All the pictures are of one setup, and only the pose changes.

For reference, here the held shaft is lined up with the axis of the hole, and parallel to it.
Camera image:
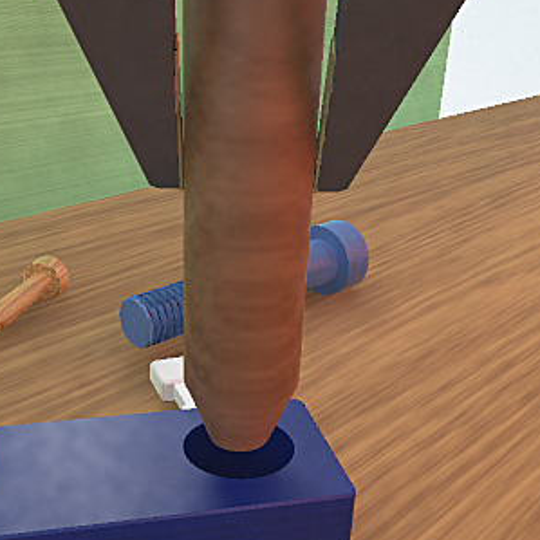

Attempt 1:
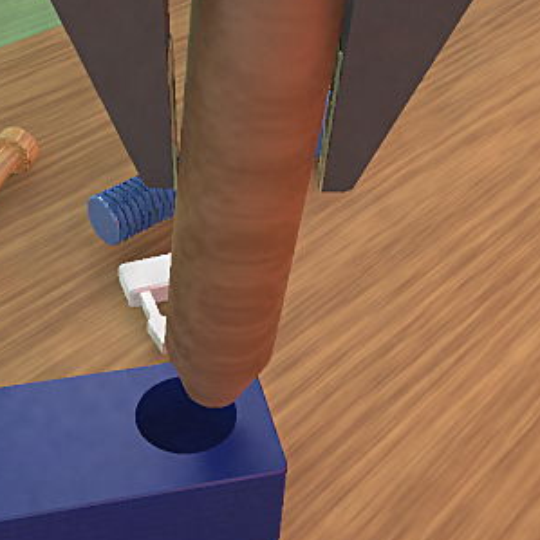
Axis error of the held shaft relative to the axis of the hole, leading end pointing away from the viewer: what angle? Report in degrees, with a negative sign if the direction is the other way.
0
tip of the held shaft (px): [212, 387]
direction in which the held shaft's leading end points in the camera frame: [-0.11, 0.71, 0.70]

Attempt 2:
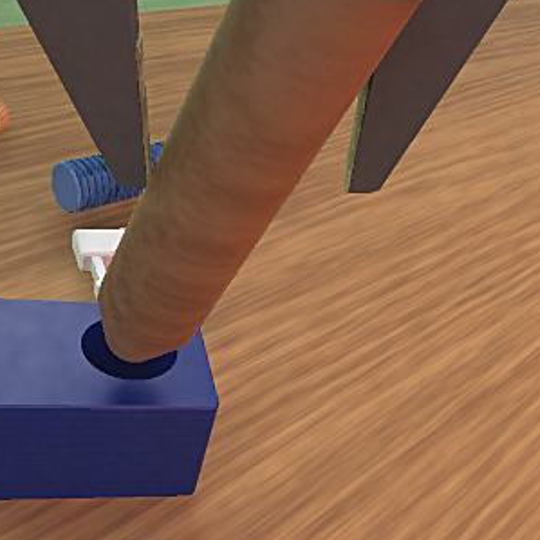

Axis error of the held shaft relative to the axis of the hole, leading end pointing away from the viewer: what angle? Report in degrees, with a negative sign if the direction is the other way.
+15
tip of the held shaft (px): [131, 339]
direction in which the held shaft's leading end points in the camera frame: [-0.38, 0.50, 0.78]

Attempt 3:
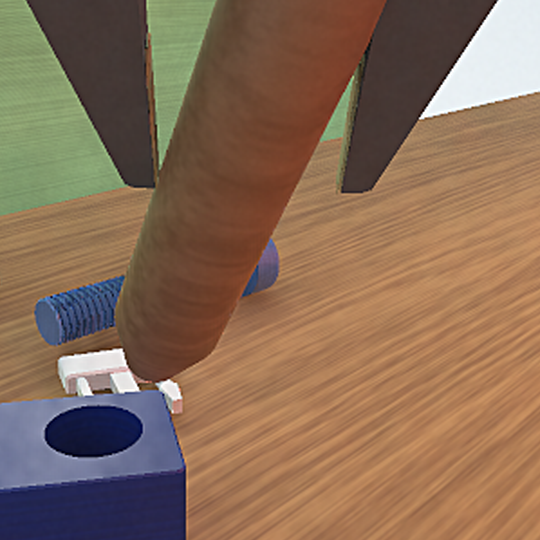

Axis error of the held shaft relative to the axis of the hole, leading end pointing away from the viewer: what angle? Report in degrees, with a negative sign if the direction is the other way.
+26
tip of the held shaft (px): [151, 360]
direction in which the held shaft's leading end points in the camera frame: [-0.31, 0.60, 0.74]

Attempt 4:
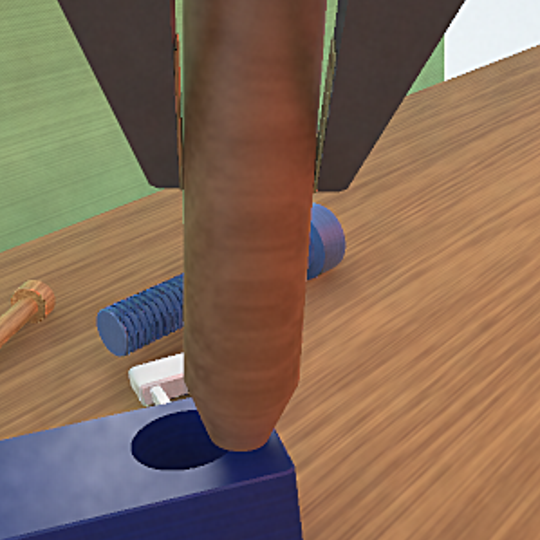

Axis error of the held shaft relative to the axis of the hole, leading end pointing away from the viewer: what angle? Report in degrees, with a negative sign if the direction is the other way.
+1
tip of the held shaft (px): [239, 434]
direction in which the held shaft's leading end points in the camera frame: [-0.02, 0.89, 0.45]
